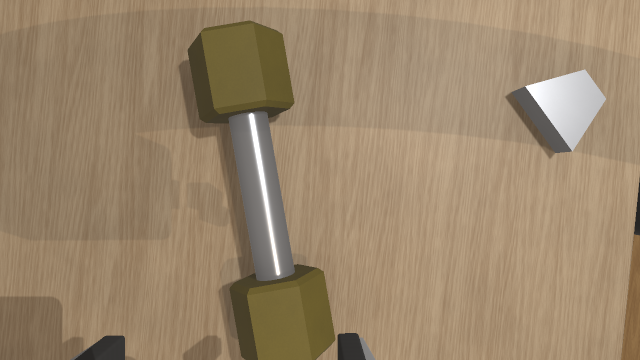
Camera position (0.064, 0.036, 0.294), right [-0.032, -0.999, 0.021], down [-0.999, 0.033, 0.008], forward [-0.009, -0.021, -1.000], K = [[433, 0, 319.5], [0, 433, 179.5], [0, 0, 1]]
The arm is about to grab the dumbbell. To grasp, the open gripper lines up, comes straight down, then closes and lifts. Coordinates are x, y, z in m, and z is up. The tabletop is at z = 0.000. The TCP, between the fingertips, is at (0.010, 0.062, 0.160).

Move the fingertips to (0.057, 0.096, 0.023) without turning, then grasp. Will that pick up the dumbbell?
No.

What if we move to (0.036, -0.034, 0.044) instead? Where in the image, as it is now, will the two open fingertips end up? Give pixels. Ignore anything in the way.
(376, 221) and (487, 221)

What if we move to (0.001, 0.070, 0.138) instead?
(130, 355) and (311, 353)

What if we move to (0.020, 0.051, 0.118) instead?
(195, 286) and (355, 285)

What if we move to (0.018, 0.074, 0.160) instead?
(83, 330) and (296, 327)
